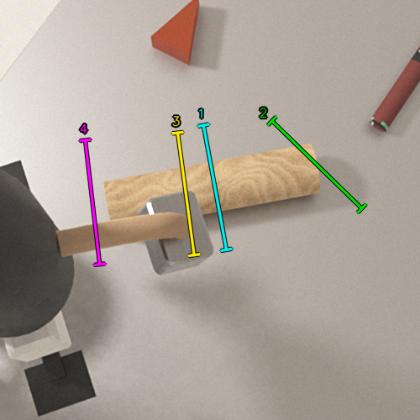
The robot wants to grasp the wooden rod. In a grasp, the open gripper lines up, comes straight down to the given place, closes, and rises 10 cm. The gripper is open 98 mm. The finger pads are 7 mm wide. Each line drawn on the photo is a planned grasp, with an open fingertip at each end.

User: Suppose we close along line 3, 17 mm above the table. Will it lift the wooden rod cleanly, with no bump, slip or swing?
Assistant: Yes
